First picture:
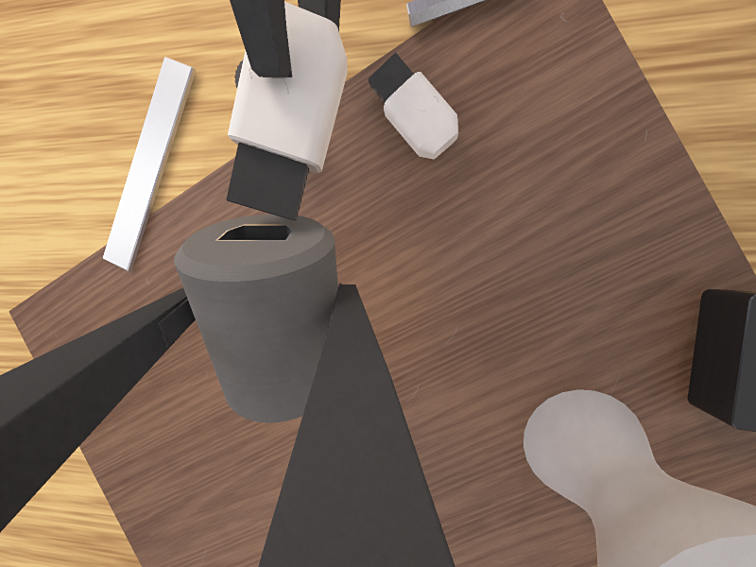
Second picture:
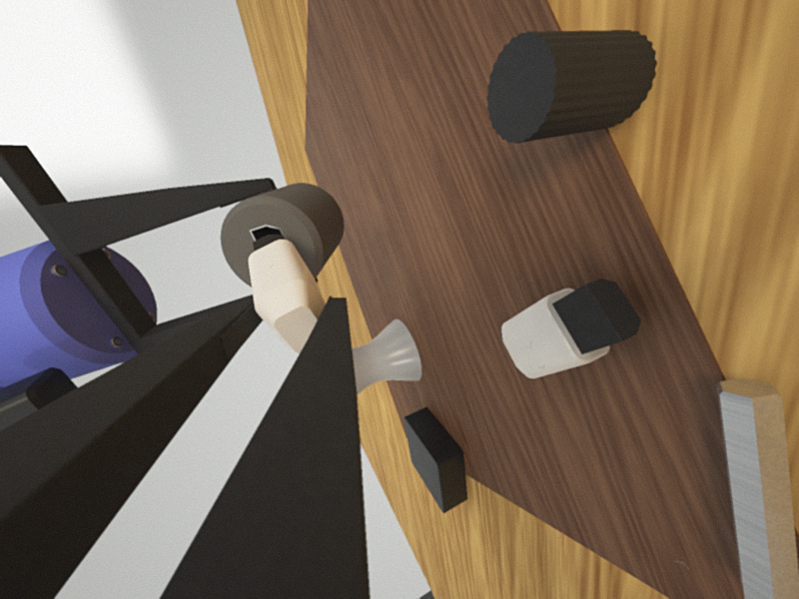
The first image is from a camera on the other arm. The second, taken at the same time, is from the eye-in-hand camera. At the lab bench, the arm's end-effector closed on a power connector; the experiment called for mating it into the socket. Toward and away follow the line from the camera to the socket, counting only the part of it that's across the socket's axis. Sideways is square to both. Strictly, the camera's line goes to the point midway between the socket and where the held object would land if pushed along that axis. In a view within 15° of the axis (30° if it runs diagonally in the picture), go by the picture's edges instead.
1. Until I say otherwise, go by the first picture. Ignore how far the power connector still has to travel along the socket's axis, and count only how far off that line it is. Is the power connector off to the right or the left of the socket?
It's off to the right.

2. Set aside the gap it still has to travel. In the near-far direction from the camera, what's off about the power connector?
It's too far from the camera.

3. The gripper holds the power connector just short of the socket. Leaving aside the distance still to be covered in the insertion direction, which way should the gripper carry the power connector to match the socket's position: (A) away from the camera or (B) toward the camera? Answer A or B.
B

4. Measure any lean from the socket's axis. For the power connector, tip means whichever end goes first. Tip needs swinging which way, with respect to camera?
Away from the camera.

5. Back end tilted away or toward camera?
away

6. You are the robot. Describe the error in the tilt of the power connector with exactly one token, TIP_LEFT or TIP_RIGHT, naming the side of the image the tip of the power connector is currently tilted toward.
TIP_LEFT

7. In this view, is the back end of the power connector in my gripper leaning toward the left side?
No

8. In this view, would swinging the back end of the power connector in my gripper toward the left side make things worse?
No
